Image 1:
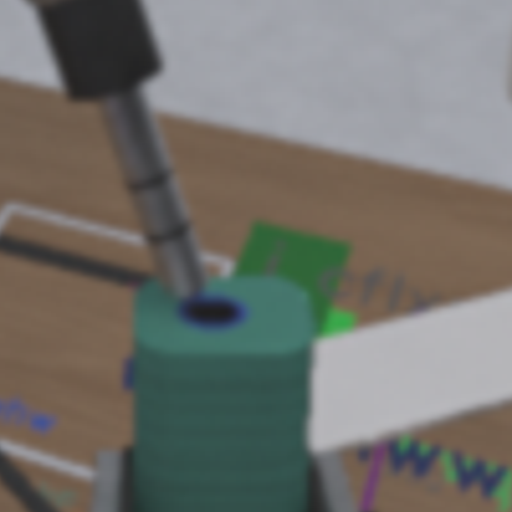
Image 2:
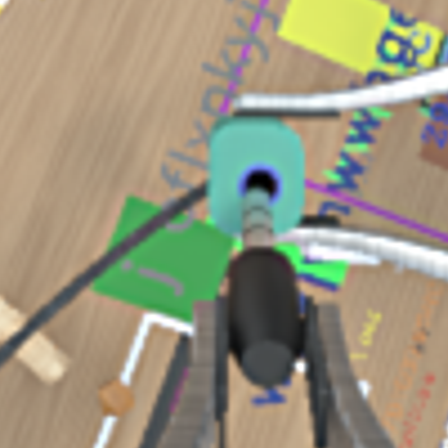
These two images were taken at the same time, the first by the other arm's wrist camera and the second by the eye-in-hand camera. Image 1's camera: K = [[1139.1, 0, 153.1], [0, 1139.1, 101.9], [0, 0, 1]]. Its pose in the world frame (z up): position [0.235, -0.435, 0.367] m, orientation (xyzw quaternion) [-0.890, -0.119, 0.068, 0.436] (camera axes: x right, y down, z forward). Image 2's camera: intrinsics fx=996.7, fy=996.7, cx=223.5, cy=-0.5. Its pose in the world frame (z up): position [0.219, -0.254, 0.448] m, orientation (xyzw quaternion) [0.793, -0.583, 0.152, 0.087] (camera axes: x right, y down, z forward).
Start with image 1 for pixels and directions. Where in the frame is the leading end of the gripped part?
[189, 291]
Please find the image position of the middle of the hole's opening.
[212, 312]
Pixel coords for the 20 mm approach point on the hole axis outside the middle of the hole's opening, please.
[215, 169]
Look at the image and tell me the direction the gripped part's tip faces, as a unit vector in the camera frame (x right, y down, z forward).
[0.31, 0.90, 0.30]
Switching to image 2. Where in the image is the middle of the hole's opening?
[260, 186]
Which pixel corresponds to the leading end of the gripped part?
[255, 202]
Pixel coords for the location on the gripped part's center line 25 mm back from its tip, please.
[260, 263]
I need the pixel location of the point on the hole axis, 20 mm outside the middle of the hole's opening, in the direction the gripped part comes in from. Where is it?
[266, 199]
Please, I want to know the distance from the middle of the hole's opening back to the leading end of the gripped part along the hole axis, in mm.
2.4
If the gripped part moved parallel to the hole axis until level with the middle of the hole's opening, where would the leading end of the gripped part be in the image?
[254, 200]
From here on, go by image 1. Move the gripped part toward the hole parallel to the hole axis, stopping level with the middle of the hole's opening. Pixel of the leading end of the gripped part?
[188, 307]
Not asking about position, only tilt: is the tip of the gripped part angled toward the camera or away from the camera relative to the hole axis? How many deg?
0°
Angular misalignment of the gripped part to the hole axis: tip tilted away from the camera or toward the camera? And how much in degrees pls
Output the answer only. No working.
0°
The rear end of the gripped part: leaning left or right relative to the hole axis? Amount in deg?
18° left
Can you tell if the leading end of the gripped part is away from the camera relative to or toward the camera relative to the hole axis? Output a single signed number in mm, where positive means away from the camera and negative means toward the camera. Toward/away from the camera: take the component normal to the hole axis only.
1.0
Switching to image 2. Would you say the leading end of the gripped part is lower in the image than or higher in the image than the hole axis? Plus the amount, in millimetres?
3.0 mm lower
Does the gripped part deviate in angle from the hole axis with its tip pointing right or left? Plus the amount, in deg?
1° right
